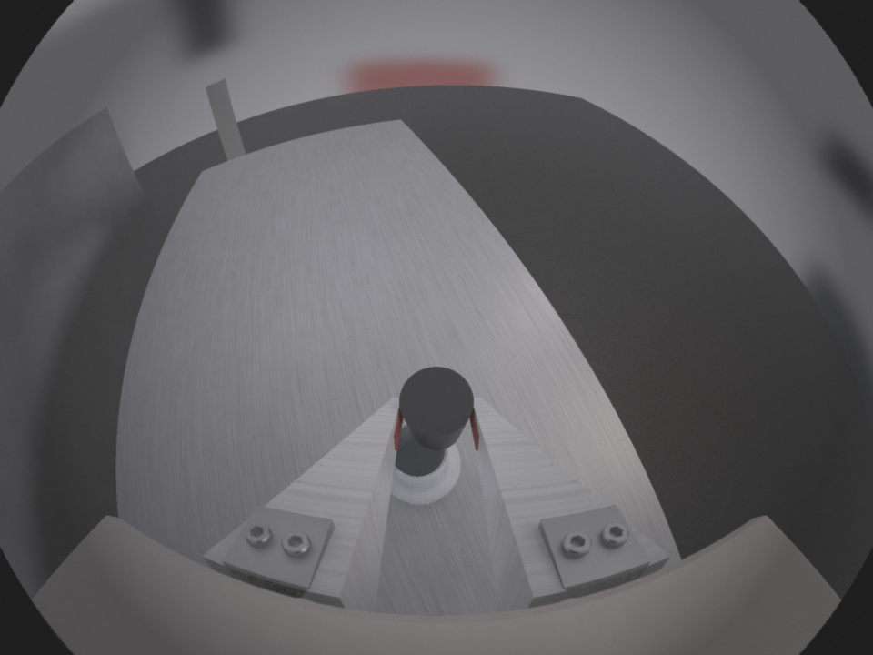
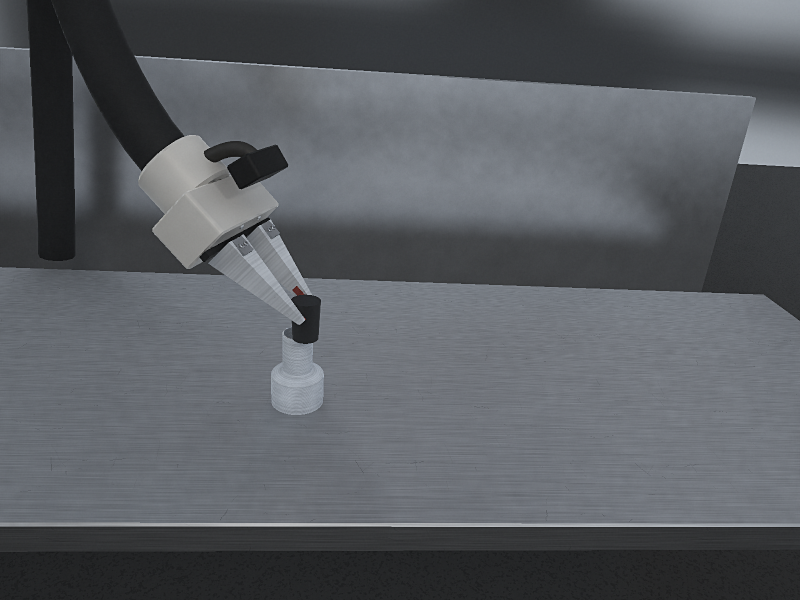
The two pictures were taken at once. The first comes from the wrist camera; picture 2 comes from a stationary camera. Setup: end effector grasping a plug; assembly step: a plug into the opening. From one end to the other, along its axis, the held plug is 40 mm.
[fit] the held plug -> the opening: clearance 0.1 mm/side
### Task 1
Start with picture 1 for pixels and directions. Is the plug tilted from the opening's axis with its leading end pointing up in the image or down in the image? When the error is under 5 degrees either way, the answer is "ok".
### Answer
ok
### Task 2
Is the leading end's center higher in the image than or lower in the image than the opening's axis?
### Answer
Higher
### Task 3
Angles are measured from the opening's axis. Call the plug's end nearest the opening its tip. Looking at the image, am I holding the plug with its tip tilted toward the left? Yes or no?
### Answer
No
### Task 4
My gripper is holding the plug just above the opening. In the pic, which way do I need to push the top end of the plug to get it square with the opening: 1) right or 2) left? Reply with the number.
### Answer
1
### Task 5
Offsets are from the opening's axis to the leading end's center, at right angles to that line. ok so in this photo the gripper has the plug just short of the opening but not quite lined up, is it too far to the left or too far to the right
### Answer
too far to the right
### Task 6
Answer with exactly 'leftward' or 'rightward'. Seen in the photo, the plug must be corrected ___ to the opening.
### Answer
leftward
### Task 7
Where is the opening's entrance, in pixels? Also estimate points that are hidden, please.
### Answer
(417, 449)
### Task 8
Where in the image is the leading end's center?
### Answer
(436, 426)
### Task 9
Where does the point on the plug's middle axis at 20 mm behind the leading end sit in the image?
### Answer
(436, 414)
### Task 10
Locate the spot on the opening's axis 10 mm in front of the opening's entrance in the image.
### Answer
(416, 445)
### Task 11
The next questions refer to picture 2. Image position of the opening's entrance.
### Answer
(297, 332)
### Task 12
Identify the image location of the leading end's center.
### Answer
(305, 338)
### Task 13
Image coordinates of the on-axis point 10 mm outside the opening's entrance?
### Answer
(297, 323)
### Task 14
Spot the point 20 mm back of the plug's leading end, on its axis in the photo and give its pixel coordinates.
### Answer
(305, 319)
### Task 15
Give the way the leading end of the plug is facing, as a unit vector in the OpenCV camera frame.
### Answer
[-0.07, 0.92, 0.38]
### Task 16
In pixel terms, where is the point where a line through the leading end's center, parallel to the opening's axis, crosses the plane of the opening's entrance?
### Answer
(305, 339)
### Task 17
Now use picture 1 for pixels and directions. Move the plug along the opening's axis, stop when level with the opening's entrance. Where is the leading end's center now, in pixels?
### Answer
(436, 426)
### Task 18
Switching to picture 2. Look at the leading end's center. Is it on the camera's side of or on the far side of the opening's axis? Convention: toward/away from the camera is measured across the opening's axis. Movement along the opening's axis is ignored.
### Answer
Camera's side
